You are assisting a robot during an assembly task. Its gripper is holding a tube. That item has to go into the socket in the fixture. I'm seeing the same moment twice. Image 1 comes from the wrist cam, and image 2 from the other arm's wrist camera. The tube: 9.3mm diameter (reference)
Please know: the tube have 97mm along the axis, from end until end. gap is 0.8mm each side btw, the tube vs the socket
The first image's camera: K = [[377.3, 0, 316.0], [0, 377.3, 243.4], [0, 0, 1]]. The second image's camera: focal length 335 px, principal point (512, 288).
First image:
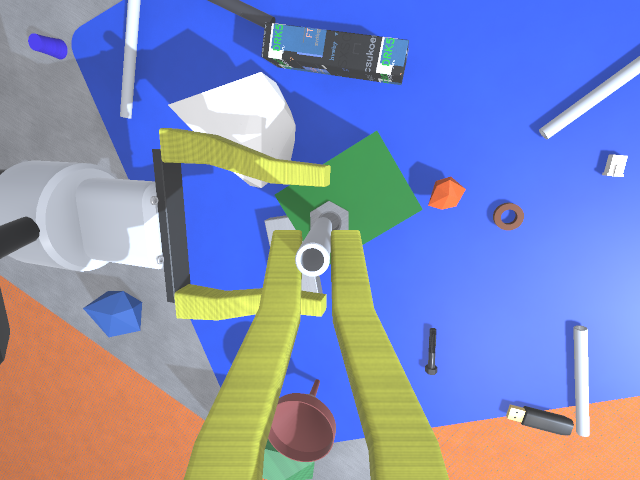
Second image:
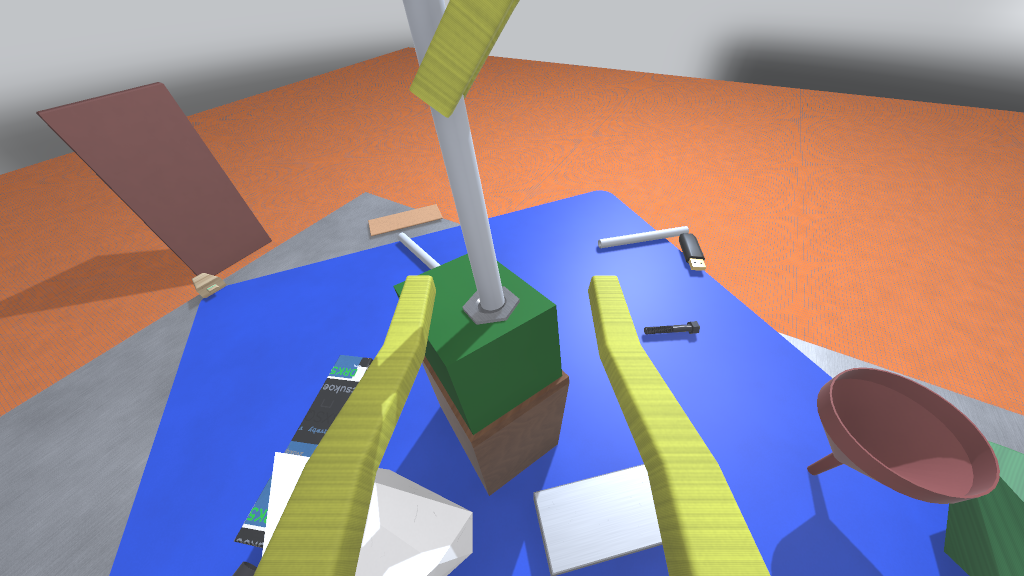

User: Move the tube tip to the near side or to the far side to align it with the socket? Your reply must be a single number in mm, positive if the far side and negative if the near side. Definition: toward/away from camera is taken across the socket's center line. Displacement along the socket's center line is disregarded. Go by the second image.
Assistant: 3.4
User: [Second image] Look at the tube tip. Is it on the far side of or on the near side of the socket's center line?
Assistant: near side
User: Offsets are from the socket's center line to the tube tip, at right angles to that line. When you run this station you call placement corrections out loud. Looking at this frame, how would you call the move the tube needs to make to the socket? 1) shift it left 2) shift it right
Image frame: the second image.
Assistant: 1
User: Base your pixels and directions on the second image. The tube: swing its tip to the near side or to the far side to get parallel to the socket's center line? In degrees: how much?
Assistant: 0.0°
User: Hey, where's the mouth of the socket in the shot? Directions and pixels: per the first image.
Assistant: (329, 222)
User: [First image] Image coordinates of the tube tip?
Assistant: (323, 226)
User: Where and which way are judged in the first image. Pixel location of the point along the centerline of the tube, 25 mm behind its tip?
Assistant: (321, 231)
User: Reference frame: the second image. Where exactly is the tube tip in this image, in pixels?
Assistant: (492, 302)
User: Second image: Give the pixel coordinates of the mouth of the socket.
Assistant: (490, 303)
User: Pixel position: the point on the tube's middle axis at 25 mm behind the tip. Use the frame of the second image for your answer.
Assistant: (480, 246)
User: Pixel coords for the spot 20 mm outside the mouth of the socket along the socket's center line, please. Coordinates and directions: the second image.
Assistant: (480, 260)
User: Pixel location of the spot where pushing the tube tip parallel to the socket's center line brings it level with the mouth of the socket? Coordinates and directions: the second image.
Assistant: (494, 307)
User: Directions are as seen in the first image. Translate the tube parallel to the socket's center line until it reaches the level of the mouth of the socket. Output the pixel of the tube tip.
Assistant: (323, 225)
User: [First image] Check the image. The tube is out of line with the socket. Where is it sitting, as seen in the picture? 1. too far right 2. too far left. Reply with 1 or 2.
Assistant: 2
